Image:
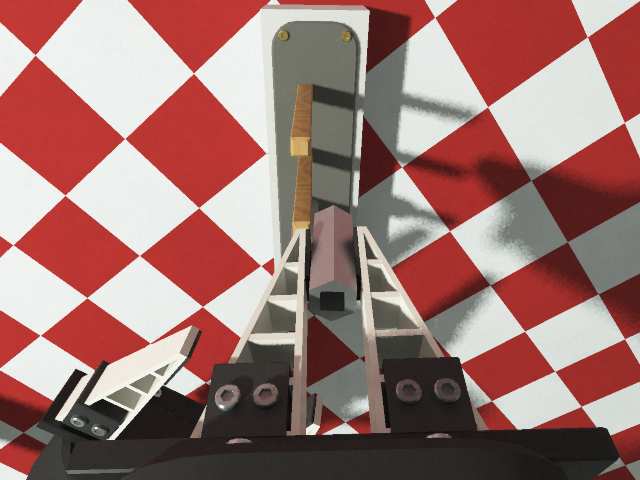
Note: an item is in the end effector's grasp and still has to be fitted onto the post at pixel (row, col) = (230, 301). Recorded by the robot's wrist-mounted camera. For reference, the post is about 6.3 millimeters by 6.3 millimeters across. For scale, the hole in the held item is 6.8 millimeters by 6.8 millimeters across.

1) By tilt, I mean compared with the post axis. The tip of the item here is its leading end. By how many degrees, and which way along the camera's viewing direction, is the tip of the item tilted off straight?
2° toward the camera
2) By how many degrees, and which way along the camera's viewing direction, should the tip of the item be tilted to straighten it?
2° away from the camera
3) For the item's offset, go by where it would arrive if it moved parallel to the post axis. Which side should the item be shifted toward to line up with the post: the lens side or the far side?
the far side
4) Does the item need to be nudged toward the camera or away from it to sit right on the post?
Away from it
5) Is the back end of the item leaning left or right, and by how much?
Left, 2°
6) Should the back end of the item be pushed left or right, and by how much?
Right, 2°
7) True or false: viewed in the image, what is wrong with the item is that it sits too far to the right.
True
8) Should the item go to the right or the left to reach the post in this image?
The left
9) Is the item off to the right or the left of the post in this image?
The right
